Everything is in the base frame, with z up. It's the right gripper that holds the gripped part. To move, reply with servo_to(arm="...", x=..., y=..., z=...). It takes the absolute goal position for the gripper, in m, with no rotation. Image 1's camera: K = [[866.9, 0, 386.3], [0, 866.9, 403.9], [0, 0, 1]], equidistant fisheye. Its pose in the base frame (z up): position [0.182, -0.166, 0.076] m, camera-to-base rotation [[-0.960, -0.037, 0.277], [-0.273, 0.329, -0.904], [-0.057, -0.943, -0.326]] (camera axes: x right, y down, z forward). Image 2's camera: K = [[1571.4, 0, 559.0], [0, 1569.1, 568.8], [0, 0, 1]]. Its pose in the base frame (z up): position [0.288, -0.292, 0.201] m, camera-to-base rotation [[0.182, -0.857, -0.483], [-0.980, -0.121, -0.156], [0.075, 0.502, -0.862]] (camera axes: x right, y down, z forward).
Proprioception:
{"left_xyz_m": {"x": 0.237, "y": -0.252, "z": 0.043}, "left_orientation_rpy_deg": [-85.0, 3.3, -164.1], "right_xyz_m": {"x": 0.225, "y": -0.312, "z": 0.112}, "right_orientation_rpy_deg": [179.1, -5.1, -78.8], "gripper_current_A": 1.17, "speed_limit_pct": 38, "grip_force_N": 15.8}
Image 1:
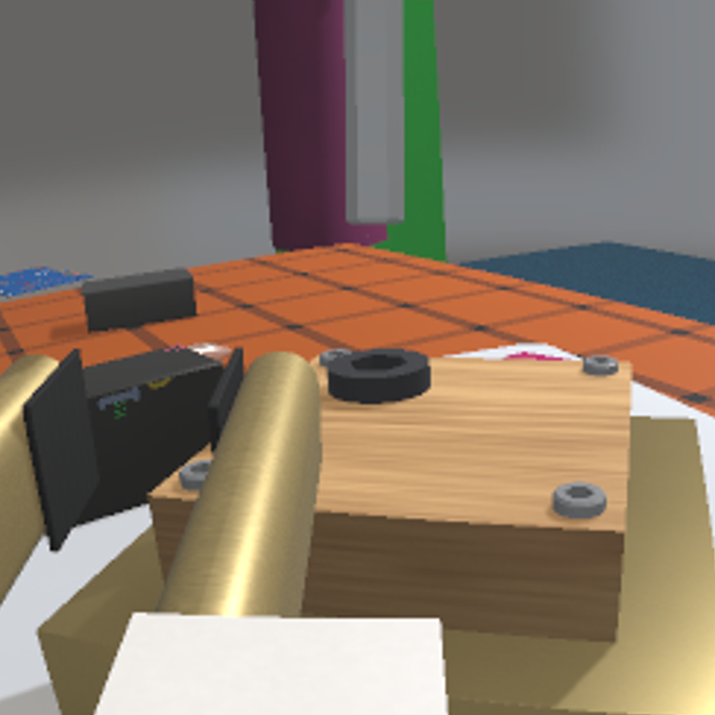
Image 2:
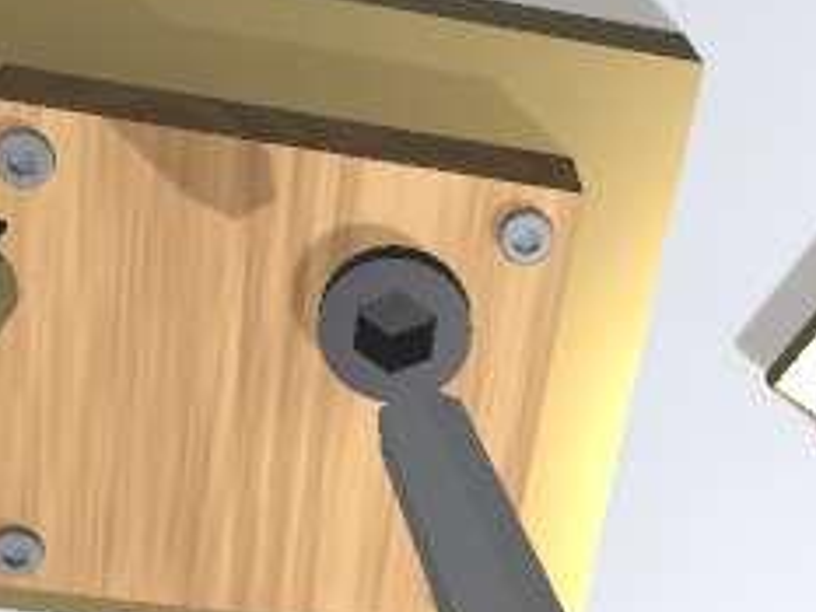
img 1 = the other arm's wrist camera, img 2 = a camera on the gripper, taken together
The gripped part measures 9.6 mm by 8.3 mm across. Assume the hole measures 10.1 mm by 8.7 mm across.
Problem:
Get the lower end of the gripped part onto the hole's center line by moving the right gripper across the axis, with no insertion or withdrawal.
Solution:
servo_to(arm="right", x=0.225, y=-0.309, z=0.112)
